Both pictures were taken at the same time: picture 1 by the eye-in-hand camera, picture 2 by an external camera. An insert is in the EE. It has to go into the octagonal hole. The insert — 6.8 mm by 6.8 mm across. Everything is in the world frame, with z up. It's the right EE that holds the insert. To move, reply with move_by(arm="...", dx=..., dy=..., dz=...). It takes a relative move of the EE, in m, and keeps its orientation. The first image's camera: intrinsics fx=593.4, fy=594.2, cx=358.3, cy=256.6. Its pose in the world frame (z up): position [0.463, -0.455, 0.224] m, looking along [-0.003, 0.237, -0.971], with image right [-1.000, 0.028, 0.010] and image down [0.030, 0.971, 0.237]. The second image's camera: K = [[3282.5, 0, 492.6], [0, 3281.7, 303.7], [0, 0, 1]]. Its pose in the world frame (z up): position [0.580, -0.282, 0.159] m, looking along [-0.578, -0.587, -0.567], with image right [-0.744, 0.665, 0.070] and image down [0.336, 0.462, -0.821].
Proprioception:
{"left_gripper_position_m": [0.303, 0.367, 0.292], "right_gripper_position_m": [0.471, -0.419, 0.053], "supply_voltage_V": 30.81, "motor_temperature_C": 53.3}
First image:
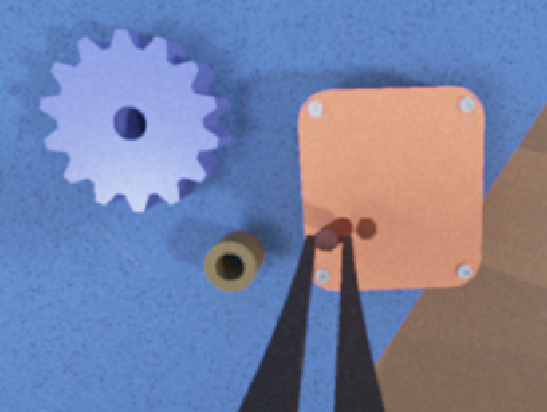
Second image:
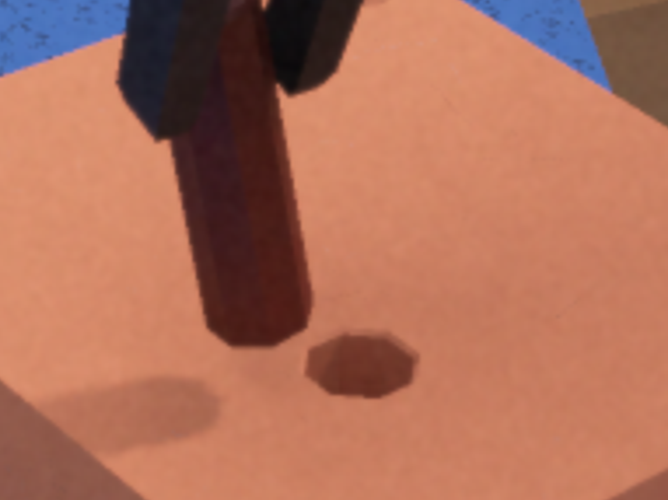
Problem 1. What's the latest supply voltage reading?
30.81 V
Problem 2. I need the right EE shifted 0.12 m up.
move_by(arm="right", dx=0.000, dy=0.000, dz=0.120)
